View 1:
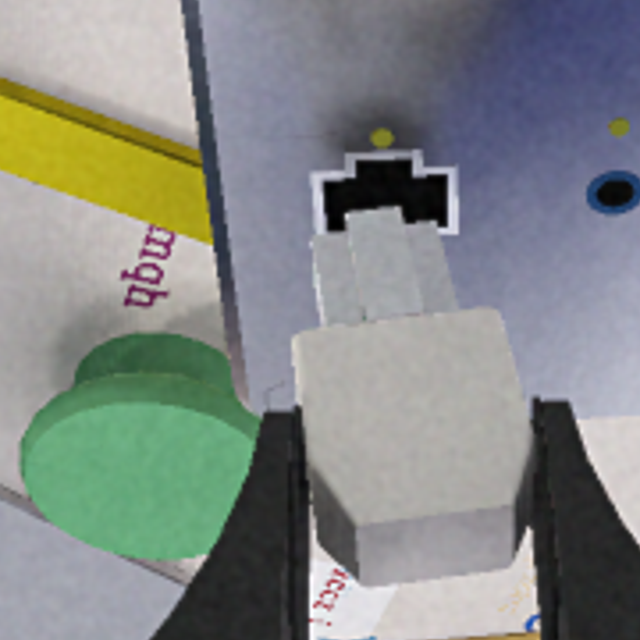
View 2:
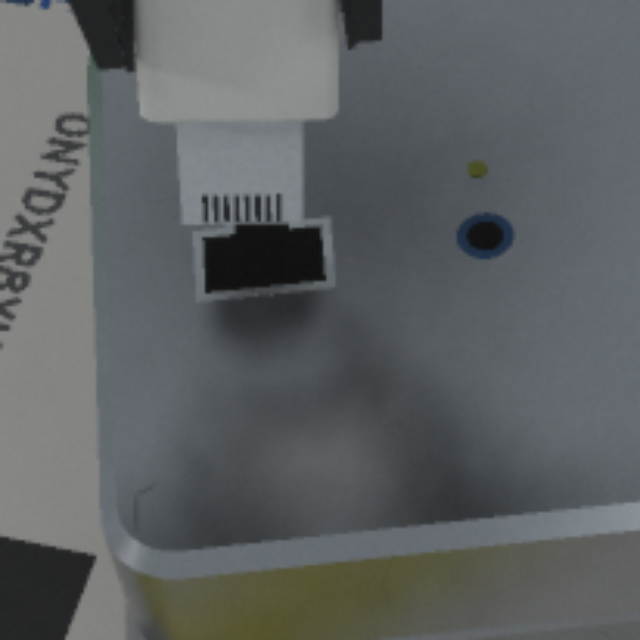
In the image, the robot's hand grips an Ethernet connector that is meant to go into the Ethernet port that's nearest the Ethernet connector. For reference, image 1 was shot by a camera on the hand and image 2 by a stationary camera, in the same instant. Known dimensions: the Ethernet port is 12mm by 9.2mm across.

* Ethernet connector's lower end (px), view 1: (375, 253)
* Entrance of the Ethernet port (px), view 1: (385, 203)
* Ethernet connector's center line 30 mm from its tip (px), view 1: (424, 489)
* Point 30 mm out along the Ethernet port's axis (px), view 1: (392, 441)
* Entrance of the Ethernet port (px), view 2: (263, 259)
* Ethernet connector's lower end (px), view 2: (241, 200)
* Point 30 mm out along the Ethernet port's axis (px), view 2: (218, 37)
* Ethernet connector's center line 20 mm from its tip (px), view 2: (236, 37)
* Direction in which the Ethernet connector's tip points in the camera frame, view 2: [-0.08, 0.51, 0.86]
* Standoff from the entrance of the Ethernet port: 8 mm
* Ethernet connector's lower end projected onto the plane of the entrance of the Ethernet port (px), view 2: (252, 253)
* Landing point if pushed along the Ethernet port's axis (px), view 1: (373, 197)

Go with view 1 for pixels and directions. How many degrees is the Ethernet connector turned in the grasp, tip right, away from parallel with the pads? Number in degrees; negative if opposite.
-7

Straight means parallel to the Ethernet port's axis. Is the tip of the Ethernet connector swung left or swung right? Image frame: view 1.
It's swung left.

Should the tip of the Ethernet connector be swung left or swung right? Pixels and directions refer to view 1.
It should be swung right.

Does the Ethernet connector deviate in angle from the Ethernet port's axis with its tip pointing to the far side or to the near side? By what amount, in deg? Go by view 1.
Far side, 4 degrees

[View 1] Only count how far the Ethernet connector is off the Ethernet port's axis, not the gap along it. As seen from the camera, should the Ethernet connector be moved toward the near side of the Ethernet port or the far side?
far
